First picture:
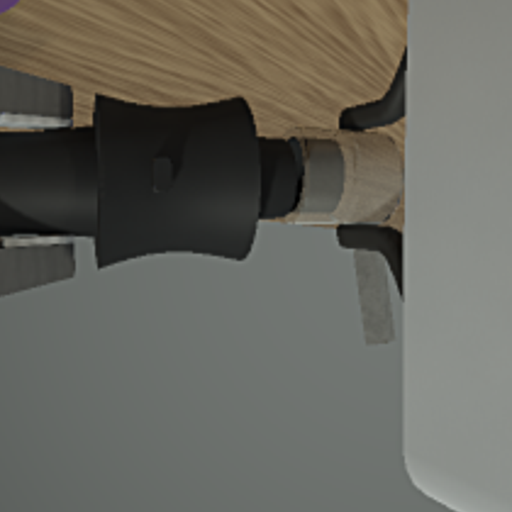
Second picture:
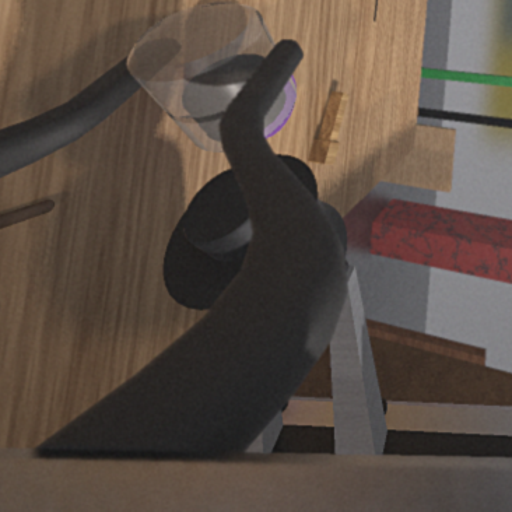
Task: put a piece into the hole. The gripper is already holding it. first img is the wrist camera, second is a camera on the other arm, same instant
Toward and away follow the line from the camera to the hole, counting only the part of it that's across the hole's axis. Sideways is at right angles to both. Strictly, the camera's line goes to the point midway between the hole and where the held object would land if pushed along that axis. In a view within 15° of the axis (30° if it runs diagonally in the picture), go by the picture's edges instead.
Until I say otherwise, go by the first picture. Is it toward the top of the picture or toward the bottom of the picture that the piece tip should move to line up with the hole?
up
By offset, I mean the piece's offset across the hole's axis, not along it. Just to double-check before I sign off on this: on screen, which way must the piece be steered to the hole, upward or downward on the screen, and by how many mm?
Upward, 0.7 mm
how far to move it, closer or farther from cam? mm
farther, 16.8 mm
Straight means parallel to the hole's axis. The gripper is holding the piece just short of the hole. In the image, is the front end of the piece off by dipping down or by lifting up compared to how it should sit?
up
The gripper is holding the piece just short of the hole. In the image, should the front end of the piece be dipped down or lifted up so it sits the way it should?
down
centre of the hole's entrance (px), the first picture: (290, 174)
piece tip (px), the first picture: (283, 177)
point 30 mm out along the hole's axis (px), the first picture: (155, 170)
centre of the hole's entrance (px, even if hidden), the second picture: (246, 108)
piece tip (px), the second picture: (225, 200)
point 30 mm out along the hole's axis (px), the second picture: (288, 173)
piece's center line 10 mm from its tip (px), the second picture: (247, 220)
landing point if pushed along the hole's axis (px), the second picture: (208, 182)
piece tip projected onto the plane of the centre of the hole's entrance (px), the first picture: (319, 179)
